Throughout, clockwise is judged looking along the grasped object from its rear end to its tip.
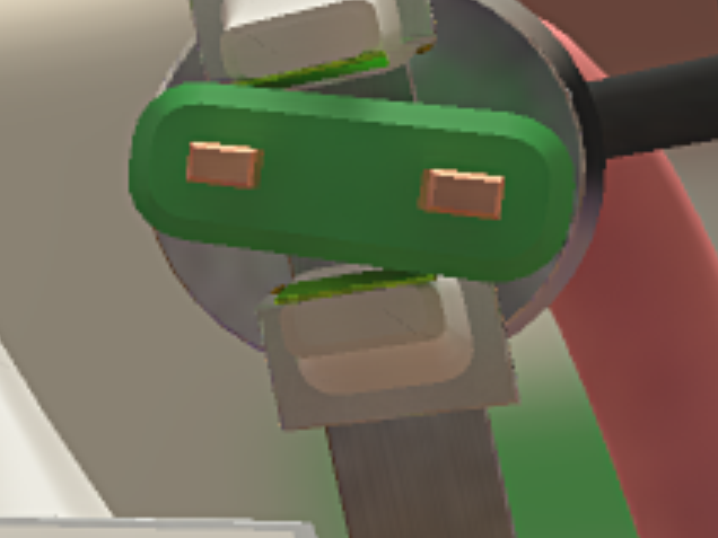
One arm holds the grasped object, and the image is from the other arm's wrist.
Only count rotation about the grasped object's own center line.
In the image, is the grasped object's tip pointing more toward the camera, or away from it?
toward
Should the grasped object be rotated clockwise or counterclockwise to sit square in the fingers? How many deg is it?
19° clockwise
